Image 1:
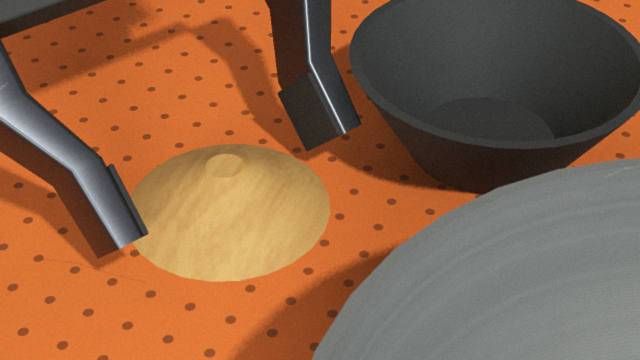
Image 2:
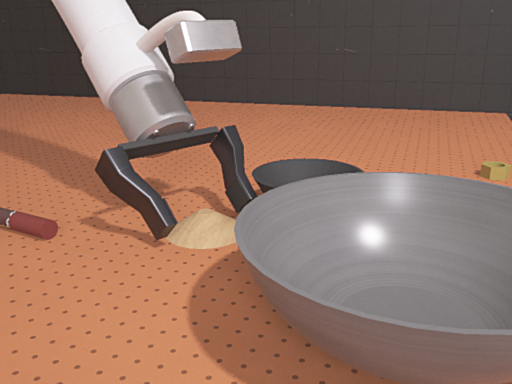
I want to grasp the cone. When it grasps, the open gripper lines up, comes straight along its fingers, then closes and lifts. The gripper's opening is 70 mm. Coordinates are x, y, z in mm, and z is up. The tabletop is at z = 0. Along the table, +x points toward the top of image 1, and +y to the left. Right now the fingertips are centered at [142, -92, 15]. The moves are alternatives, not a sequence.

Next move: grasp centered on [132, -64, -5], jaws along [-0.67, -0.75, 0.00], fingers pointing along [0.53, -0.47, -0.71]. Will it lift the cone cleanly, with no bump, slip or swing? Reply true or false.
false

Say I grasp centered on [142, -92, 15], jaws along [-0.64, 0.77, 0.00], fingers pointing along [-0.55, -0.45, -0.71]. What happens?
It slips out of the fingers as they lift.
